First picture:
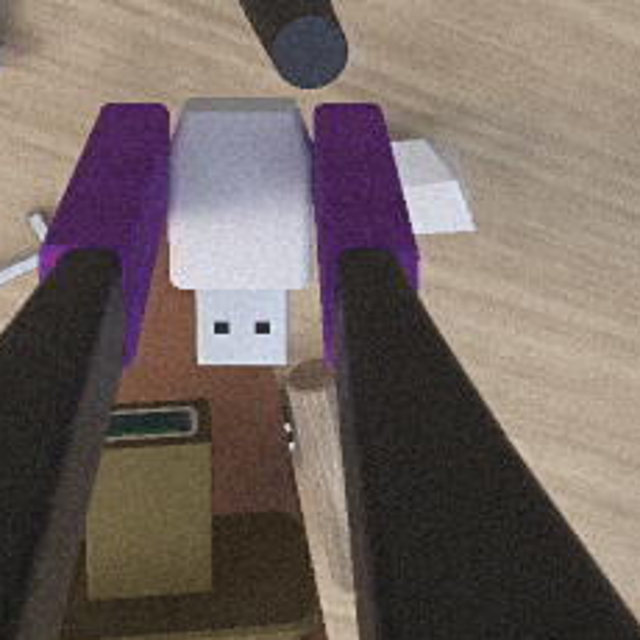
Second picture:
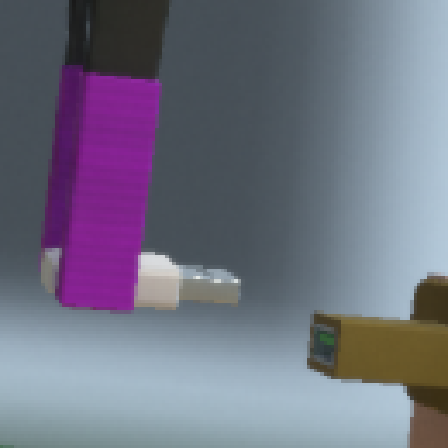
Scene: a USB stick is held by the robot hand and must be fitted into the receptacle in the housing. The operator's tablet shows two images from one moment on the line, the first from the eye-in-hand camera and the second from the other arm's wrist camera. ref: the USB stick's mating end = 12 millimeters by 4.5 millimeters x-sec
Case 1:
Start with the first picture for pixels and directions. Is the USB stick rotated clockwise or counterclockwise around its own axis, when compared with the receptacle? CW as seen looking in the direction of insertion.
clockwise
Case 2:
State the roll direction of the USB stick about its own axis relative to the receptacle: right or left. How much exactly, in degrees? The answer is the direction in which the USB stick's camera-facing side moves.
left, 6.6 degrees
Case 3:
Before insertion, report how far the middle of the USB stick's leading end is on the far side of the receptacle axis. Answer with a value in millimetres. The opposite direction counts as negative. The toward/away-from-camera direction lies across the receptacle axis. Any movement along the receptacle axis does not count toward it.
-7.8
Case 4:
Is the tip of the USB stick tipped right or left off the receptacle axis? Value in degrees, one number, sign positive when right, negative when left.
+0.4
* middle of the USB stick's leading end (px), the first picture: (242, 357)
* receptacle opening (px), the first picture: (147, 423)
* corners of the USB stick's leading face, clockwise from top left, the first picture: (199, 348), (287, 348), (287, 366), (196, 366)
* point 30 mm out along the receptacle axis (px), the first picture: (142, 231)
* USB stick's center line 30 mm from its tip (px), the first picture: (240, 148)
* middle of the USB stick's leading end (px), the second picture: (232, 287)
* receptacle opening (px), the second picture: (323, 344)
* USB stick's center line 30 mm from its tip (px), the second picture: (76, 273)
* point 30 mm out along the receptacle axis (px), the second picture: (164, 330)
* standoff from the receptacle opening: 15.0 mm
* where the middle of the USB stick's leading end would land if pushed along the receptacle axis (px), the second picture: (308, 294)
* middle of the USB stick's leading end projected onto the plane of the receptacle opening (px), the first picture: (242, 454)
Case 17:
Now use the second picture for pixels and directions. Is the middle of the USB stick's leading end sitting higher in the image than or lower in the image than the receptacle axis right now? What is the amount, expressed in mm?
higher, 9.2 mm
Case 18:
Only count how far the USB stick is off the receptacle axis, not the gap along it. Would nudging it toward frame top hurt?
Yes
